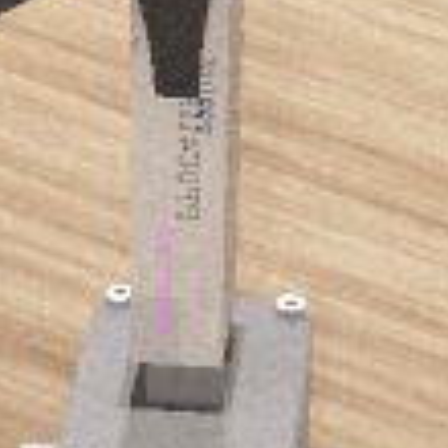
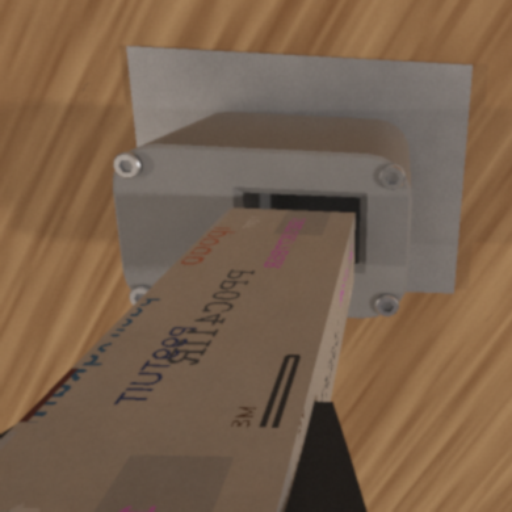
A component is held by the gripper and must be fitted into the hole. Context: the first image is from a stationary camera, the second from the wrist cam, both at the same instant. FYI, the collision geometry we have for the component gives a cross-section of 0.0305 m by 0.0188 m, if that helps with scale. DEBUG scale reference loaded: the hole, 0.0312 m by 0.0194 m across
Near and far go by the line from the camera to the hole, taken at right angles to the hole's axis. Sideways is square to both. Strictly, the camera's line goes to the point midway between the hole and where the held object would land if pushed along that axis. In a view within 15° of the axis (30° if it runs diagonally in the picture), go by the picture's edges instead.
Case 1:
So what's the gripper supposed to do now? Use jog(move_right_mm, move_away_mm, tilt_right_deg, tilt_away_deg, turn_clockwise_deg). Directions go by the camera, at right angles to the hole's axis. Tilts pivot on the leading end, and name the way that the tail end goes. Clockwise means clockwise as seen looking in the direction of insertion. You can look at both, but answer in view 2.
jog(0.1, -0.1, 0, 0, 0)
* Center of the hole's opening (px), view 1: (183, 364)
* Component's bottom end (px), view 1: (184, 325)
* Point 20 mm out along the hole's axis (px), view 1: (184, 283)
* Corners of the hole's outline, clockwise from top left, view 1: (147, 322), (237, 327), (221, 408), (127, 402)
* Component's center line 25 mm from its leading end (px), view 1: (185, 222)
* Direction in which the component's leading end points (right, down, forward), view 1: [-0.07, 0.89, 0.45]
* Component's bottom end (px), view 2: (293, 245)
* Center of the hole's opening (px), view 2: (301, 231)
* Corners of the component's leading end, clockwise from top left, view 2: (229, 207), (355, 212), (353, 281), (233, 277)
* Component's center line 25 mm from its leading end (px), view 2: (269, 292)
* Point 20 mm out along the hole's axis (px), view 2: (285, 262)
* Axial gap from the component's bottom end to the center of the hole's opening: 10 mm
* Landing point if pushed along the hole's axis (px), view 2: (300, 231)
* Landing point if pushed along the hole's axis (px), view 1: (183, 364)
